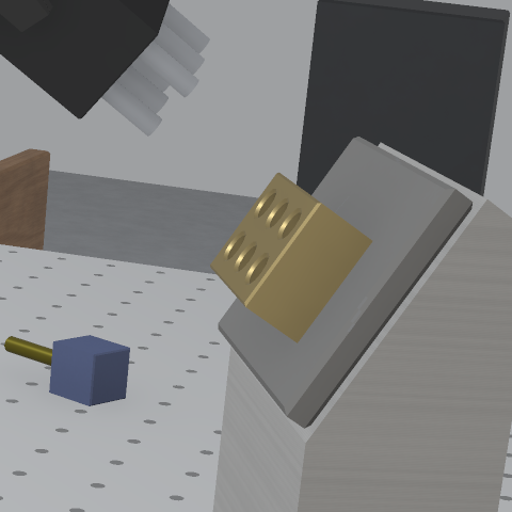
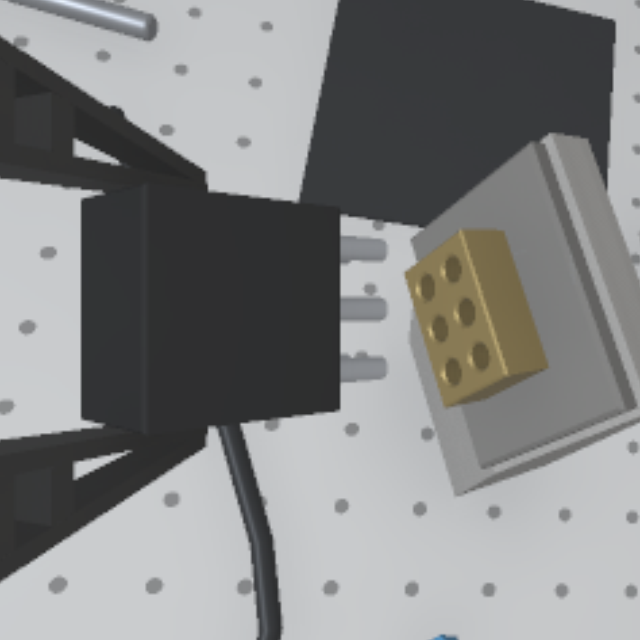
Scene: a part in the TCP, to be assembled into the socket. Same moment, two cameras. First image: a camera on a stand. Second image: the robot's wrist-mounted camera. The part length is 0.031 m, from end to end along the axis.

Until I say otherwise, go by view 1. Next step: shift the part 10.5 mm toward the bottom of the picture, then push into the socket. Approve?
Not yet. Tilt the part's back end 4° toward the bottom of the picture and 2° to the near side, pivoting on its tip. Turn it 22° counterclockwise, as seen from its back end. Then make that move, and guide it straight in.

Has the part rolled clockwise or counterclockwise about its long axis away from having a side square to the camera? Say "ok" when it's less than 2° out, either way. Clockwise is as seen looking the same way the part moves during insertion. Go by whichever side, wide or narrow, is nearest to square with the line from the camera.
clockwise

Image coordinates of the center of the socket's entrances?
(261, 235)

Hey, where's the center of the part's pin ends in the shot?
(179, 86)

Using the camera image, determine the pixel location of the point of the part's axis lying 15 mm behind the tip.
(98, 17)

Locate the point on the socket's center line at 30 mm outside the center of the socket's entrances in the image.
(98, 118)

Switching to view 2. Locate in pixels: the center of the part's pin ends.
(363, 309)

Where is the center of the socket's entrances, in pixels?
(451, 321)

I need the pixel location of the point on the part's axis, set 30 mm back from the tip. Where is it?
(122, 309)

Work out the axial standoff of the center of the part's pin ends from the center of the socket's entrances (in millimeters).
23.2 mm

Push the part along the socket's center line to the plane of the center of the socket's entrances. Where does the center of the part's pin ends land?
(488, 299)

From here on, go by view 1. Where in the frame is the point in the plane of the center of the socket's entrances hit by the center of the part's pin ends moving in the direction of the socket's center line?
(303, 178)

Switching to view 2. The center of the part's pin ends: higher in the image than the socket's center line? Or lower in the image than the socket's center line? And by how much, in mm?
higher, 3.0 mm

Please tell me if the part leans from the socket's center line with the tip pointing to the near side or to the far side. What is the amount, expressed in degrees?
far side, 3°
